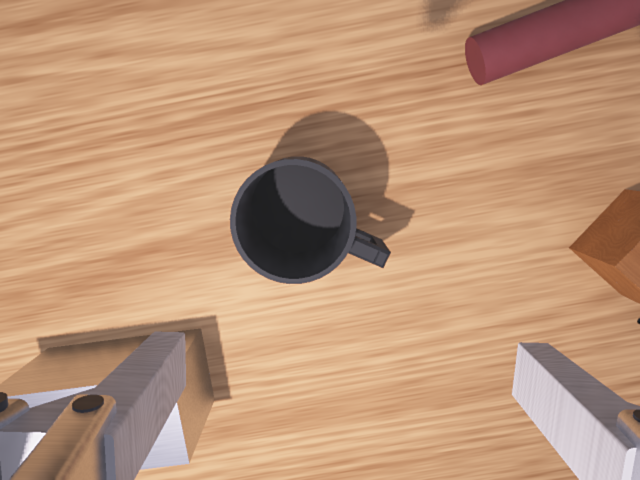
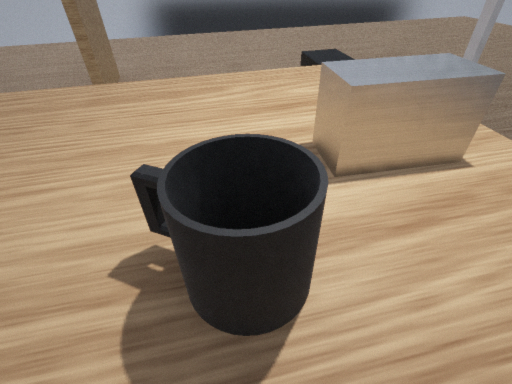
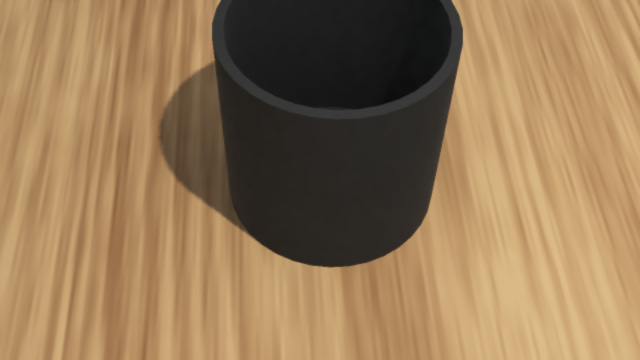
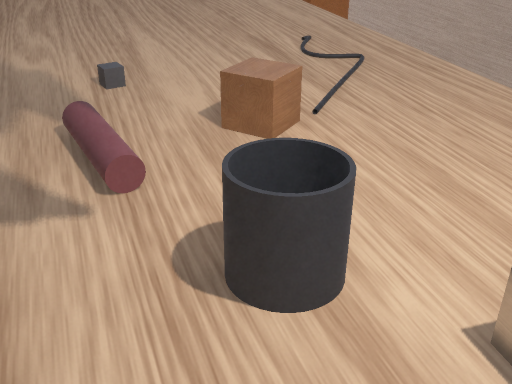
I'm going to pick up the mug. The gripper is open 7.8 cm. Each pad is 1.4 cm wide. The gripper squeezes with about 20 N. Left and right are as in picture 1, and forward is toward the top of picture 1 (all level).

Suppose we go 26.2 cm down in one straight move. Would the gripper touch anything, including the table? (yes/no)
yes
